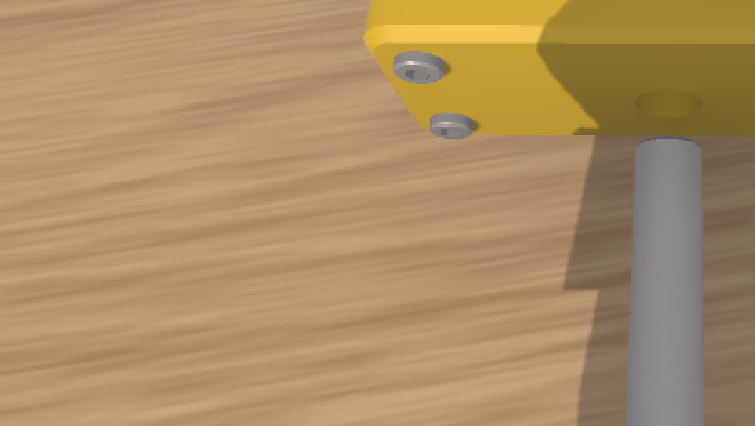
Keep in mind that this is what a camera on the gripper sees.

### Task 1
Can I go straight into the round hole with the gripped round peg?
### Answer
Yes. It's lined up and straight, so push it straight in.
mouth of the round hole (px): (668, 103)
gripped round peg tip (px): (668, 145)
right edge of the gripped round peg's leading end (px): (695, 145)
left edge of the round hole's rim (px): (634, 103)
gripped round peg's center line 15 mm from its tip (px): (666, 282)
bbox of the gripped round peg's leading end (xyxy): [641, 135, 695, 155]
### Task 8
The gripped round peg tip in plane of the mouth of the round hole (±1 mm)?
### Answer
no
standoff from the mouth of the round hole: 5.0 mm
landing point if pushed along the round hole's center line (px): (668, 104)
